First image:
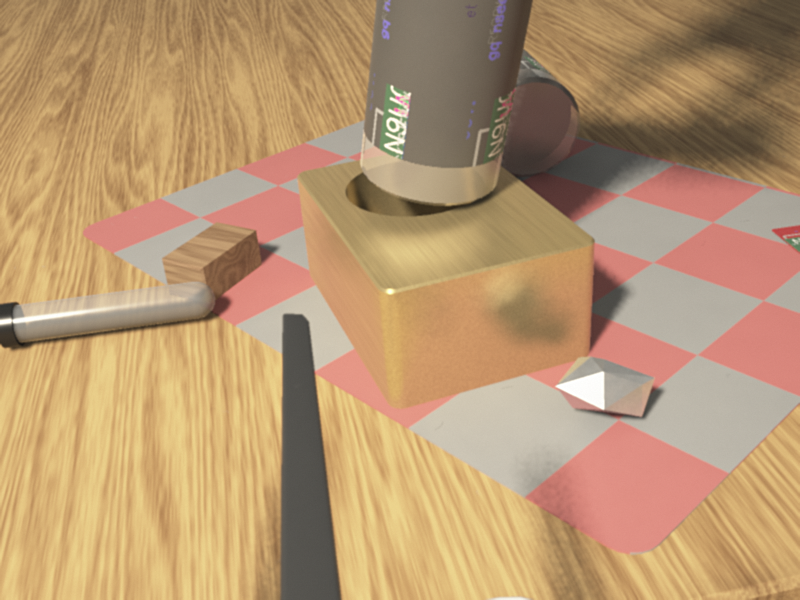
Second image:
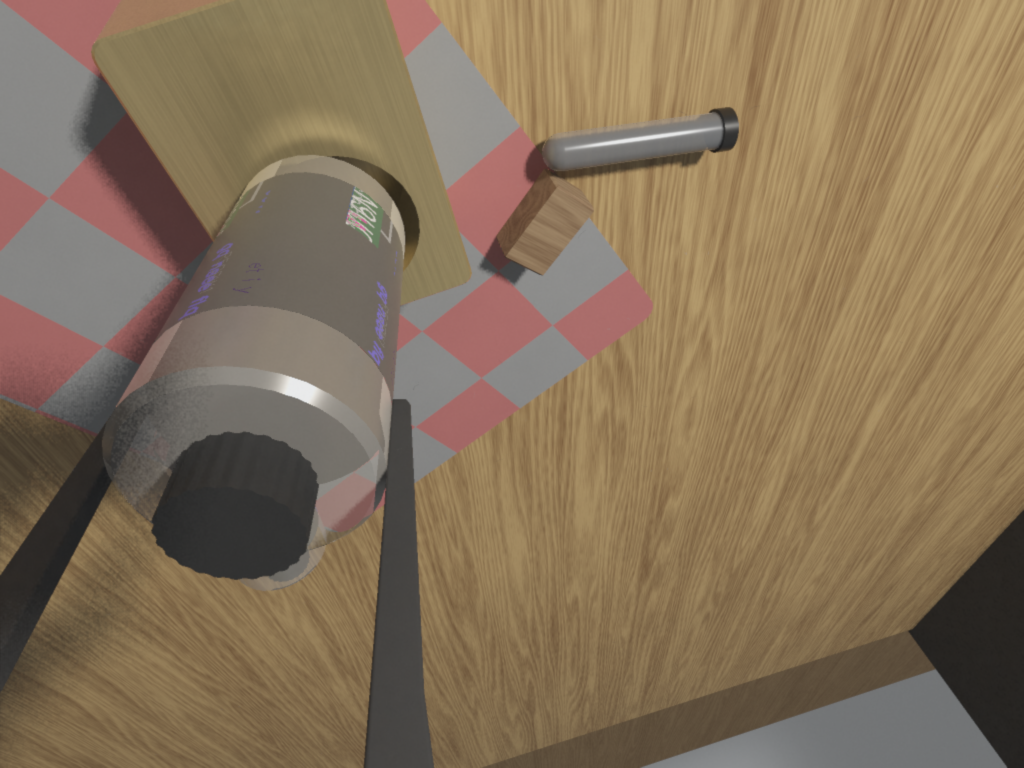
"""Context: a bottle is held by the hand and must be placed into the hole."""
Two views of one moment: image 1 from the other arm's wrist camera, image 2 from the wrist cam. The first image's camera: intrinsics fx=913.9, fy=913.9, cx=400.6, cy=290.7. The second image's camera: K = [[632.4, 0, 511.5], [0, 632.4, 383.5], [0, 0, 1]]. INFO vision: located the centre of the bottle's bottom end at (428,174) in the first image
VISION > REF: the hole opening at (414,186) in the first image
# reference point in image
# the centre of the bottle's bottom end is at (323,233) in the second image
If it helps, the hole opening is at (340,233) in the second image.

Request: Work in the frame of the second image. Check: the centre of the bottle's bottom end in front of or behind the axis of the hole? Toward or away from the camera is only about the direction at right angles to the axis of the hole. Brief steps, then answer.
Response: The second image: leading end at (323,233), hole at (340,233)
The first image: leading end at (428,174), hole at (414,186)
Let g be the gap along the axis, d the offset away from the second image's camera, and s the offset to the right in the second image
s ≈ -4.8 mm
In the second image it looks -0.3 mm out along the axis: 0.5 g + 0.86 d + 0.02 s = -0.3
In the first image it looks 3.9 mm out along the axis: 0.92 g + 0.4 d - 0.02 s = 3.9
Solving: g = 5.7 mm, d = -3.5 mm
Final answer: in front
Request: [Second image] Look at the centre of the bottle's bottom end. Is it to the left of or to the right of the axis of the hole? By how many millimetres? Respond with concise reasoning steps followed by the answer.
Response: Leading end at (323,233), hole at (340,233)
Gap along the axis ≈ 5.7 mm
Pushed straight in, it lands at (322,223)
Its miss has a component of 16.4 px to the left
Scale that way ≈ 3.39 px/mm
Offset = 16.4 / 3.39 = 4.8 mm
Final answer: left, 4.8 mm
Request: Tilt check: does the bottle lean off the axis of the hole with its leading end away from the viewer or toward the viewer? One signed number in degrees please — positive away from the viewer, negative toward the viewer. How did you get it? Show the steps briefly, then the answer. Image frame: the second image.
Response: Leading end at (323,233)
50 mm back along its center line: (295,327)
If it were straight, that would be at (335,340)
The difference has a component of 14.1 px toward the viewer
At about 3.31 px/mm, that's 14.1 / 3.31 = 4.3 mm
Its back end leans asin(4.3 / 50) = 5° that way, so its leading end points away from the viewer
Final answer: +5
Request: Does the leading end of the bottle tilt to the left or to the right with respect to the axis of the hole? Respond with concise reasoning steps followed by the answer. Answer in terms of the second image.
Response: Leading end at (323,233)
50 mm back along its center line: (295,327)
If it were straight, that would be at (335,340)
The difference has a component of 37.8 px to the left
At about 4.38 px/mm, that's 37.8 / 4.38 = 8.6 mm
Its back end leans asin(8.6 / 50) = 10° that way, so its leading end points to the right
Final answer: right
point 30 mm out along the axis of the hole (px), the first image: (409,103)
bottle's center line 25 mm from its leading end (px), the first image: (438,106)
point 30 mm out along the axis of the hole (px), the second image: (348,289)
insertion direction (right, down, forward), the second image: [-0.26, -0.68, 0.69]
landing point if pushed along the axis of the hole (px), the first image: (429,189)
